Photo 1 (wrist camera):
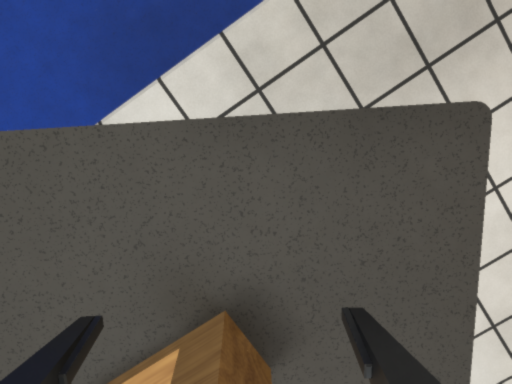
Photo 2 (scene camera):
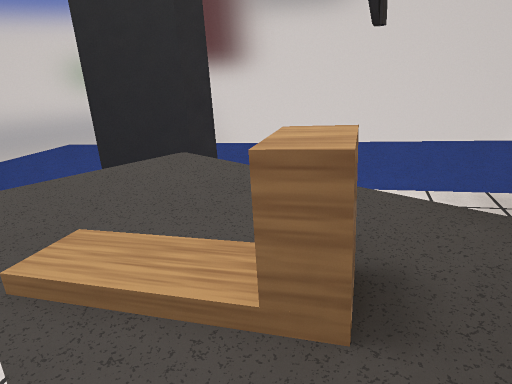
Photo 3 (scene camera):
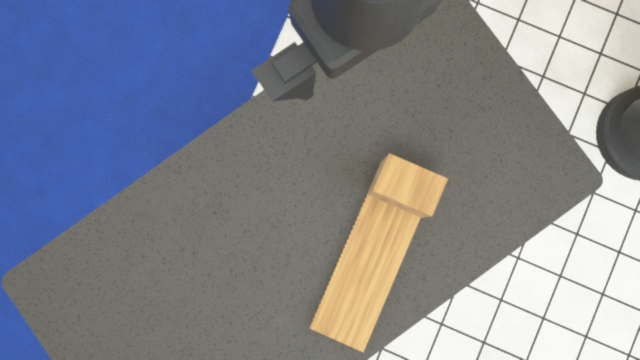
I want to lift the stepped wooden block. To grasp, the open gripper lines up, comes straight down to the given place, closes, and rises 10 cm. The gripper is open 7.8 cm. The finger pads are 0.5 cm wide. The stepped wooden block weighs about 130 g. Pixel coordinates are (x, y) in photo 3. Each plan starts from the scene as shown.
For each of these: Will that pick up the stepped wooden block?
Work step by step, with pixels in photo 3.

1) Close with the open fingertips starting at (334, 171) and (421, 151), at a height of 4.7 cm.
Way in: clear.
The fingers overlap it by 2.7 cm from their tips.
They meet a corner or a slope.
That's too steep for friction to hold.
Answer: No

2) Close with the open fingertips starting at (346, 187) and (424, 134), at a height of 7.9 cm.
Way in: clear.
Between the pads: nothing. They close 0.5 cm short of it.
Answer: No
